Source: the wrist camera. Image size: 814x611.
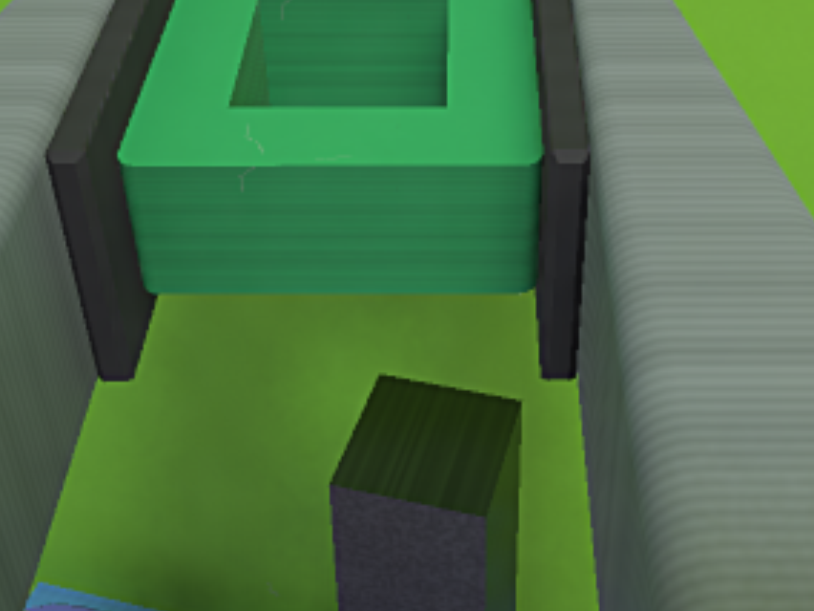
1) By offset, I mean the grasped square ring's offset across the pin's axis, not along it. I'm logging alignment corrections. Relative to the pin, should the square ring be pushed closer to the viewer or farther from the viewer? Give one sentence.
It should be pushed farther from the viewer.
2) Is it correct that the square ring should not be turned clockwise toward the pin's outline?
No
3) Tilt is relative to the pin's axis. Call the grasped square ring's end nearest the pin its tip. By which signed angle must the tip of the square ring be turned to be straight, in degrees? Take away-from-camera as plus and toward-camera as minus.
-4°
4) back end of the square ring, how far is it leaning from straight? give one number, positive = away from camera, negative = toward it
-4°
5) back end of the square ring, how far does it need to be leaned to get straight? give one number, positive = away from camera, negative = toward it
+4°
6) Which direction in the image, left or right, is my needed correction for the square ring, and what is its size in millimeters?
Right, 5.0 mm
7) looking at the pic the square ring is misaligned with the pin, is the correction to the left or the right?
to the right
